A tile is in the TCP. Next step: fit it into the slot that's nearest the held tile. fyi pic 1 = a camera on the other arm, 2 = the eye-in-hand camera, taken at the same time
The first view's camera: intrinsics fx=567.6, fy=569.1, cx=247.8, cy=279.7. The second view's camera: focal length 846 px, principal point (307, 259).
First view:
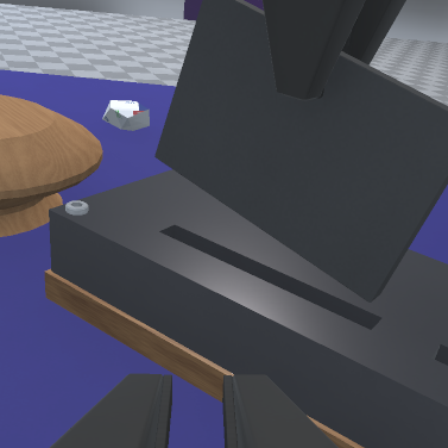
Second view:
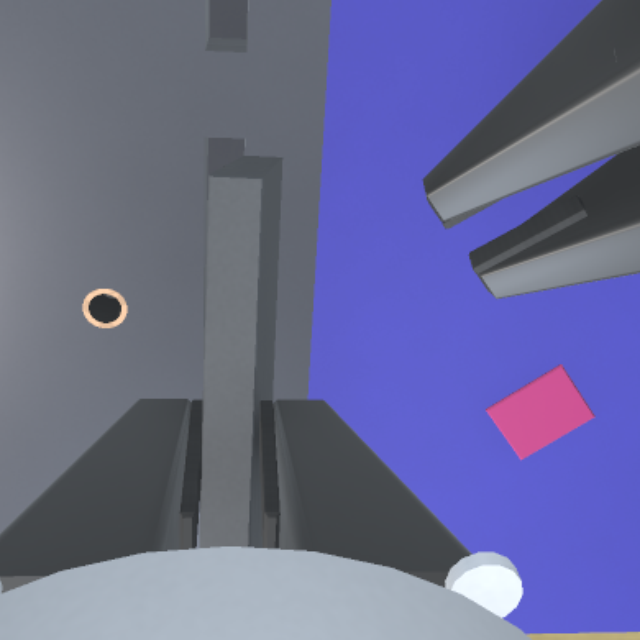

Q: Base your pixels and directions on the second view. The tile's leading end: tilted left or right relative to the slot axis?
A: Right
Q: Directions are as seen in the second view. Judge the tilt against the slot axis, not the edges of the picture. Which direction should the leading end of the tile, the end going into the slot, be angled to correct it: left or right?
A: left
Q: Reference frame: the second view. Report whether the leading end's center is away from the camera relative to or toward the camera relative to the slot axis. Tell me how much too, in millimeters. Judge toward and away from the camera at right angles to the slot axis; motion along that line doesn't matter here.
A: 0.5 mm toward
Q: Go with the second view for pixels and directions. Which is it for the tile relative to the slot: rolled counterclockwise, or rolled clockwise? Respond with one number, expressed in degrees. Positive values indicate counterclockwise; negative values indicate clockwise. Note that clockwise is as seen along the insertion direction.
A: 0
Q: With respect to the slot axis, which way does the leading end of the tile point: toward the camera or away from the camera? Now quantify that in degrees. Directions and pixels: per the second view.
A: 12° away
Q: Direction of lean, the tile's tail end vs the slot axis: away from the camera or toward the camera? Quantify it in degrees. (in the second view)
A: 12° toward
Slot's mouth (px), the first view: (262, 271)
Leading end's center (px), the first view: (260, 222)
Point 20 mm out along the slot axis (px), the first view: (274, 200)
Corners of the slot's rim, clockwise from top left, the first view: (158, 231), (174, 224), (382, 317), (371, 330)
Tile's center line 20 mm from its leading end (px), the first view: (294, 145)
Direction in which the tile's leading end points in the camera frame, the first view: [-0.36, 0.79, 0.50]
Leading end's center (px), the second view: (256, 349)
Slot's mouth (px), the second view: (222, 310)
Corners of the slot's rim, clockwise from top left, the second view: (204, 137), (245, 138), (237, 457), (202, 457)
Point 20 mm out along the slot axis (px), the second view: (219, 362)
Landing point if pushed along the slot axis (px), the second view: (254, 308)
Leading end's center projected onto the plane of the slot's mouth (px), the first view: (251, 280)
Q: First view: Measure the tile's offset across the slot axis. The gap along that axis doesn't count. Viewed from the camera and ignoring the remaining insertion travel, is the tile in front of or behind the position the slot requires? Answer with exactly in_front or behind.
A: in_front
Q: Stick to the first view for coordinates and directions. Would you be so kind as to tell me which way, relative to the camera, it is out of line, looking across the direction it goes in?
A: Toward the camera
